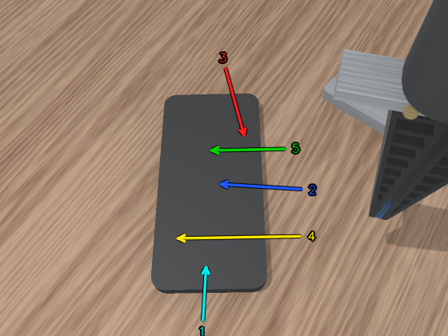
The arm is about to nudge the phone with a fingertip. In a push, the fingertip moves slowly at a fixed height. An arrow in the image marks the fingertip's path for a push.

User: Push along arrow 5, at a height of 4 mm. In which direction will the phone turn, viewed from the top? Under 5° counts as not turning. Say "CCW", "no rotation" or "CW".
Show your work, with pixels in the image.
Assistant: The push goes from (284, 148) to (211, 150).
In the image, it goes mostly left.
The center of mass is at (210, 183).
The push's line passes above the center of mass.
Pushing left, above the center of mass, turns it counterclockwise.
Answer: CCW
